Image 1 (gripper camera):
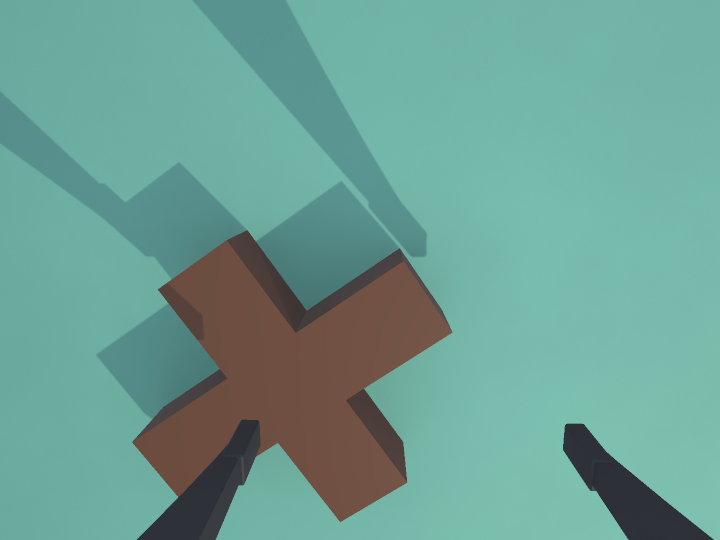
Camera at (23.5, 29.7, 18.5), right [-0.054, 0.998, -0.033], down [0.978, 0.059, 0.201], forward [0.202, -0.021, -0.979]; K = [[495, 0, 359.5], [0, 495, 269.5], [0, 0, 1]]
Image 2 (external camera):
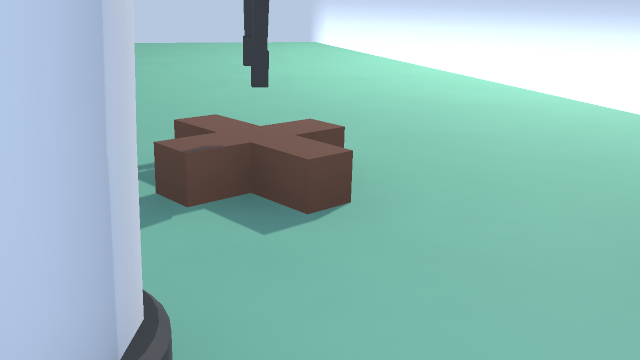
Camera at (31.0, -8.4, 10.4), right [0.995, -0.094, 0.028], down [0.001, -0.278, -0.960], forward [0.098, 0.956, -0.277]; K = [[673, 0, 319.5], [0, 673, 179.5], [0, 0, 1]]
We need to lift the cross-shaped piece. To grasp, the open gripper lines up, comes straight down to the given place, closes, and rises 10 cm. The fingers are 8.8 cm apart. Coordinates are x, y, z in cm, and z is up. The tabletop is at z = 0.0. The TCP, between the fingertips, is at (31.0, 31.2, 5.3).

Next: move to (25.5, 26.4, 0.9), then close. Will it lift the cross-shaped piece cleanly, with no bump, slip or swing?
No.

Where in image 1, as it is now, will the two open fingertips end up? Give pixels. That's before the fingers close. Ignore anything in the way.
(157, 221) and (402, 221)

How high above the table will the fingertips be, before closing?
0.9 cm

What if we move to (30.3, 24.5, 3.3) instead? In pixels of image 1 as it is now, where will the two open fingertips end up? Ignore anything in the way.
(76, 367) and (339, 369)
